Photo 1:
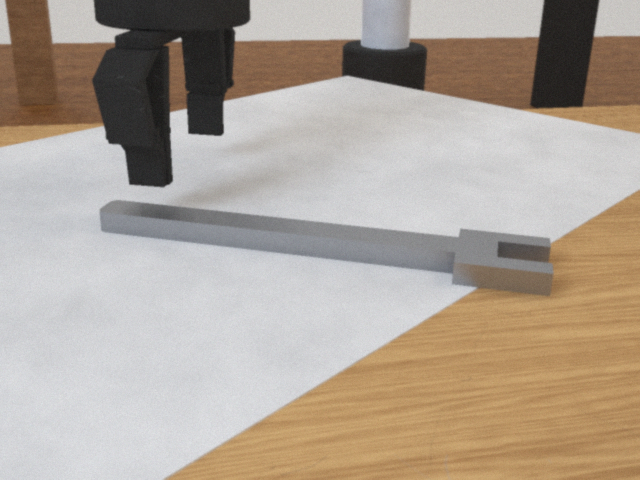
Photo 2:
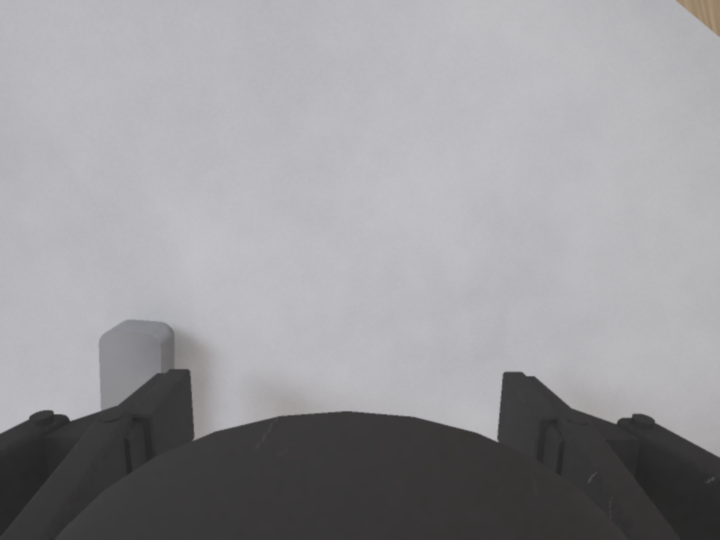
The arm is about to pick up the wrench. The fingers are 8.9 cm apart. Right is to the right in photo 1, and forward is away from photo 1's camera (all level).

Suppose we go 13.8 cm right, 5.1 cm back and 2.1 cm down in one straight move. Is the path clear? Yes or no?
No
